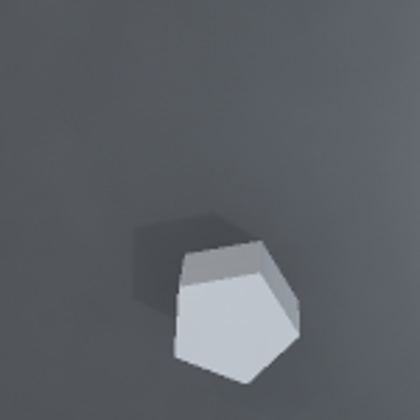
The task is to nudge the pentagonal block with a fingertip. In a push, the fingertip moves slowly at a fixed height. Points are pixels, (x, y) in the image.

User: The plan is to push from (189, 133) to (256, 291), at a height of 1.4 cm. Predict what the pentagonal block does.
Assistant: It slides, and turns clockwise by about 25° (seen from above).
